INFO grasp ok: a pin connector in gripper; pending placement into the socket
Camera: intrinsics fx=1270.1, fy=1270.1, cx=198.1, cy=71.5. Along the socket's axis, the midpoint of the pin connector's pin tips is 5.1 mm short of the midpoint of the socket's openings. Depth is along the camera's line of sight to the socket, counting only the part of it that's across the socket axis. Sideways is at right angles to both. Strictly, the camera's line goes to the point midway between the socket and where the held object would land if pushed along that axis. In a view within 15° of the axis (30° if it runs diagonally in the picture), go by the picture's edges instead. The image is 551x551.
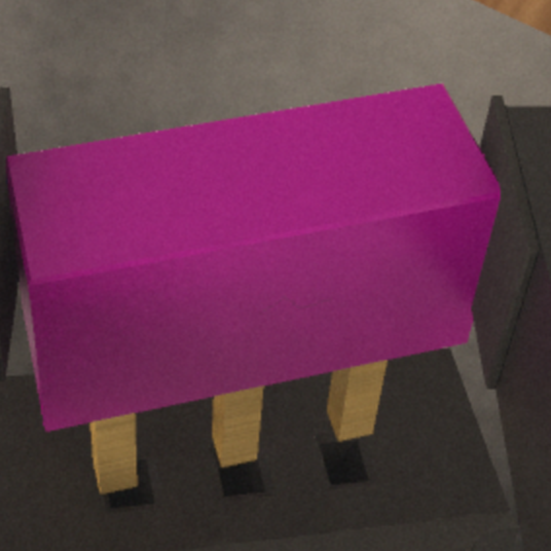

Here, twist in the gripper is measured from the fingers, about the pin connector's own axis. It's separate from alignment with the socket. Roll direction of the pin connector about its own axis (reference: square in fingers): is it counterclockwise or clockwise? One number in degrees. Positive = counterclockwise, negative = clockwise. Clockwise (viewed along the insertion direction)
14.6
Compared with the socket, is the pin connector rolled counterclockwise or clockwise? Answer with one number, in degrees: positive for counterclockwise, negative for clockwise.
0.3
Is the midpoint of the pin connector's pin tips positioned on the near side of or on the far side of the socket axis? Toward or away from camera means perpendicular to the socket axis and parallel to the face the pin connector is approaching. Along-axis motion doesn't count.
Near side
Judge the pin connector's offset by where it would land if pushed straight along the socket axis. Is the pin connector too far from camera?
No
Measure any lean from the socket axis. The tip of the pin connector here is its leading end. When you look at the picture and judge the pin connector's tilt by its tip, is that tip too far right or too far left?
The tip is too far right.
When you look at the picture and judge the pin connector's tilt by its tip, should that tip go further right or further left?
The tip should go further left.
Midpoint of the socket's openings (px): (242, 469)
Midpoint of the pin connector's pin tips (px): (234, 447)
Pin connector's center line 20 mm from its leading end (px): (242, 326)
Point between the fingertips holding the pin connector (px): (246, 165)
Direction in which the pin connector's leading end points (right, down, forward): [-0.02, 0.73, 0.68]
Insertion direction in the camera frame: [-0.30, 0.64, 0.71]
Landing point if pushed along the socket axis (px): (218, 468)
